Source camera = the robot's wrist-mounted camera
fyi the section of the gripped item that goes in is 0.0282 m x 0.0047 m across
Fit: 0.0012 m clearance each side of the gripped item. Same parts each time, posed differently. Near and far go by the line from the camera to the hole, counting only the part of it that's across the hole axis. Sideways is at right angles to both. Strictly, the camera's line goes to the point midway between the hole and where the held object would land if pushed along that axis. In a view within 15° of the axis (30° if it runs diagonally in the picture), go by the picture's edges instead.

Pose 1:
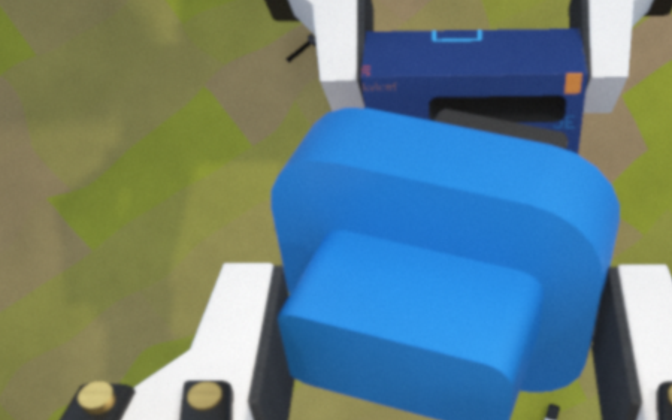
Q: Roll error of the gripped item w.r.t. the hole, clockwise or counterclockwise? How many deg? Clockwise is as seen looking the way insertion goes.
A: 1° clockwise

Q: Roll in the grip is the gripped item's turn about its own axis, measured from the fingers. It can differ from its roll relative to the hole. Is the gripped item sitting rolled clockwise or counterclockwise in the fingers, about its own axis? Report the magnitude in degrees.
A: 0°

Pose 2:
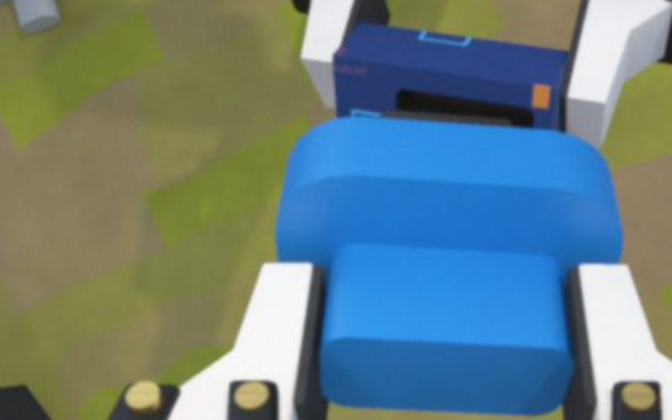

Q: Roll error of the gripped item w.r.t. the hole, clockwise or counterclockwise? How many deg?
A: 5° clockwise

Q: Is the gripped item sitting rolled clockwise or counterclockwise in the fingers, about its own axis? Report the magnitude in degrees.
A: 5° clockwise

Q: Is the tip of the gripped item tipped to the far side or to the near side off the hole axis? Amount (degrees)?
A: 0°
